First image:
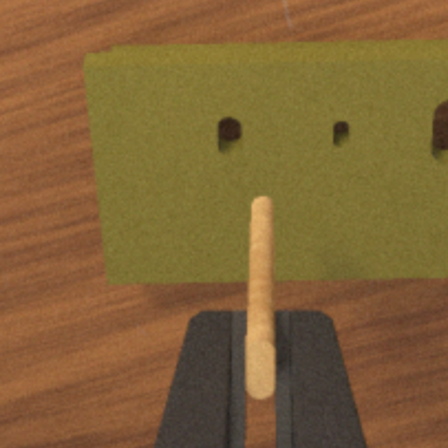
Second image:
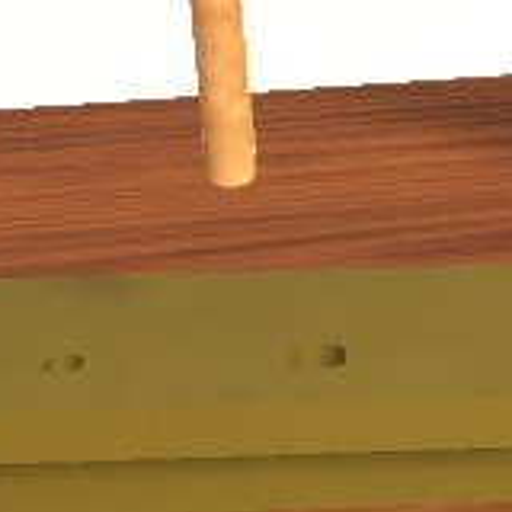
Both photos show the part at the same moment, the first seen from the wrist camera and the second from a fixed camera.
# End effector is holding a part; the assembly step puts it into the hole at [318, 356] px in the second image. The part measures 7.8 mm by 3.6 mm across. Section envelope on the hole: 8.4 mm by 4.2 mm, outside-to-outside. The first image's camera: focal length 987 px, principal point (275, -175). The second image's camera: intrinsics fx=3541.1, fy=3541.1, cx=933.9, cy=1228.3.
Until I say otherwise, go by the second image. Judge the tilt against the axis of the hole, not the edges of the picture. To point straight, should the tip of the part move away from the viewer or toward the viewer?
toward
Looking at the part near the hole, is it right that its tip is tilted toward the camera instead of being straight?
No
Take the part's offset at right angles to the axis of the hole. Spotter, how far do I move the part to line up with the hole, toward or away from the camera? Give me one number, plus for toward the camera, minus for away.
+5.3 mm
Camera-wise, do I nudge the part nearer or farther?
nearer
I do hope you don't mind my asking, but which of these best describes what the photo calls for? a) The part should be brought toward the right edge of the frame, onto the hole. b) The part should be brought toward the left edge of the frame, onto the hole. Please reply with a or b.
a
